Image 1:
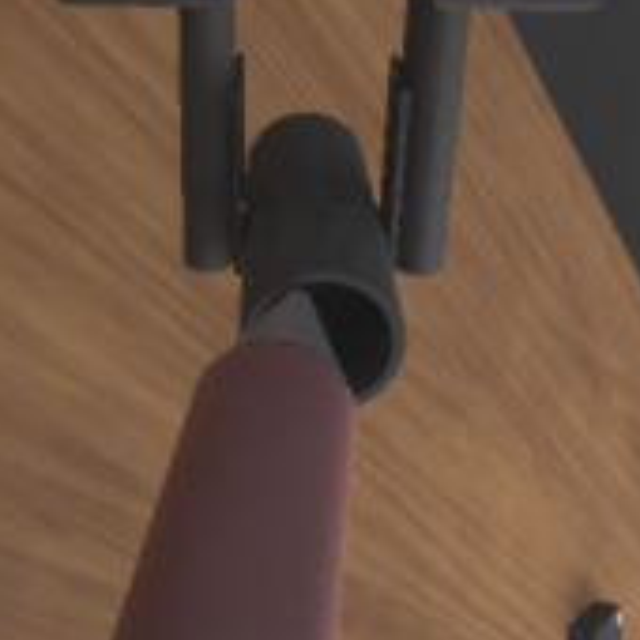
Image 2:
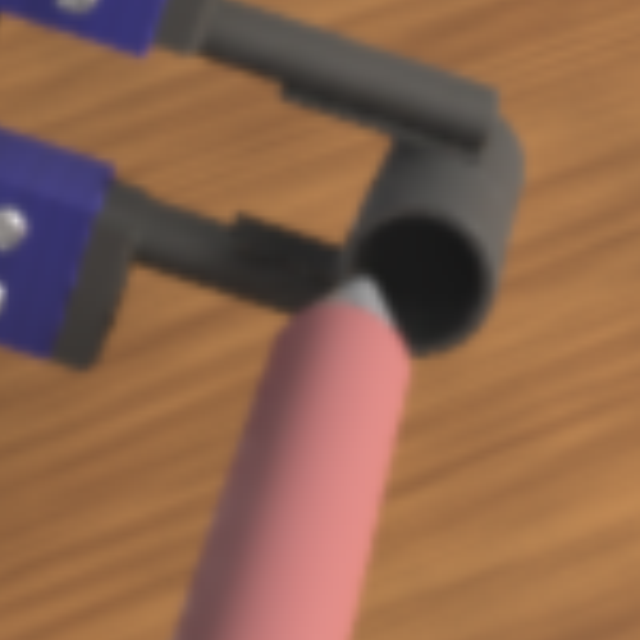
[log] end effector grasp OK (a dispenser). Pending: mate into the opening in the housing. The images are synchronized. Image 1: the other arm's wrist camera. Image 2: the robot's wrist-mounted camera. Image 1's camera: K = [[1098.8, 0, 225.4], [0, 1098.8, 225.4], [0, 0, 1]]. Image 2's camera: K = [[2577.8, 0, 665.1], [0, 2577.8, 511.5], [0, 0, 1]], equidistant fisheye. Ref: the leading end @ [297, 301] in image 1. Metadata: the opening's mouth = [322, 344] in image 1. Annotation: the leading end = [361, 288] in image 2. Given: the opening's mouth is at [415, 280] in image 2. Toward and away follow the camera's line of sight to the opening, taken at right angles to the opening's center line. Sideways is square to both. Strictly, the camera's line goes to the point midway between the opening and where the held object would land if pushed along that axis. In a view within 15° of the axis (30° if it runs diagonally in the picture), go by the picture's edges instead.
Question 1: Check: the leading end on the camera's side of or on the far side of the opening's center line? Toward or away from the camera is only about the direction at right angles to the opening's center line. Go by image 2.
far side
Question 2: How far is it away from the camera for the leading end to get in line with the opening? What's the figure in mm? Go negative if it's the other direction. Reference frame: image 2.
-3
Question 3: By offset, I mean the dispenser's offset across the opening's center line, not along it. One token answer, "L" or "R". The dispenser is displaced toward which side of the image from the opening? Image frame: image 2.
L
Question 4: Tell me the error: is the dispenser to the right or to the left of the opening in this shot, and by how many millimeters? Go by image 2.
To the left, 5 millimeters
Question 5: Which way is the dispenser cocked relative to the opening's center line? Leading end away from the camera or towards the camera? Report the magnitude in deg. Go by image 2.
towards, 7 degrees
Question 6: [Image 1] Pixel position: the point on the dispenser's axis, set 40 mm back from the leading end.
[226, 636]
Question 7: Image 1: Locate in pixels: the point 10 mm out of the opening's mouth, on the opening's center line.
[328, 403]
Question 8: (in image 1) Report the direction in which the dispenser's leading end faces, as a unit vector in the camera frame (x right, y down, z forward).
[0.16, -0.43, 0.89]
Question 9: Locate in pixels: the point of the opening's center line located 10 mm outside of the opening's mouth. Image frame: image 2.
[405, 310]
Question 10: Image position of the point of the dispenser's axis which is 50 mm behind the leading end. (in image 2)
[287, 547]
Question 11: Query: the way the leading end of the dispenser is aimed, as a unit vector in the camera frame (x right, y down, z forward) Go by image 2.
[0.01, -0.48, 0.88]
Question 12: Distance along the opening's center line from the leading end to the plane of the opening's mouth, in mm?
0 mm
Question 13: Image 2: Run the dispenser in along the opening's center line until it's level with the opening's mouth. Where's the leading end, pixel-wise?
[361, 287]
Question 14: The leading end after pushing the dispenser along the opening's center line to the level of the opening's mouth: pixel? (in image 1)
[297, 299]
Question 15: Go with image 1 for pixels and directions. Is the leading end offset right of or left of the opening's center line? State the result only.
left
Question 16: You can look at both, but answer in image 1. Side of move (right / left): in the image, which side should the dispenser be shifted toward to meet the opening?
Right
